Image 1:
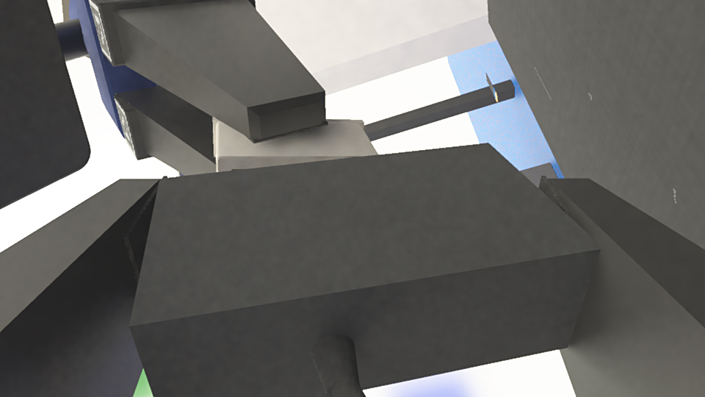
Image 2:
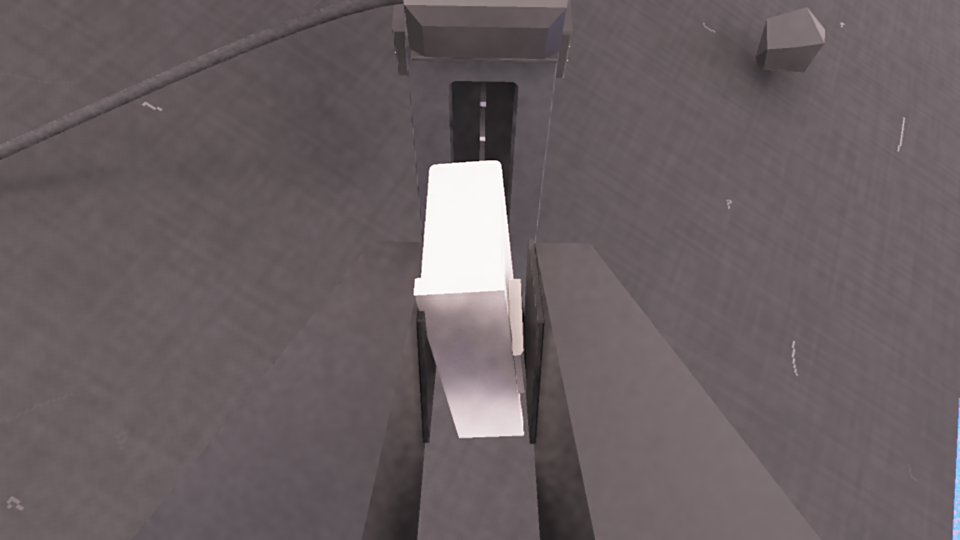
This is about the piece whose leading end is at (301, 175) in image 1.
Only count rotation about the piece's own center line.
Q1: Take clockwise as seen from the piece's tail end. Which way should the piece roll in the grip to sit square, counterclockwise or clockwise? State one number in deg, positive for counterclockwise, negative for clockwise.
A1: -6
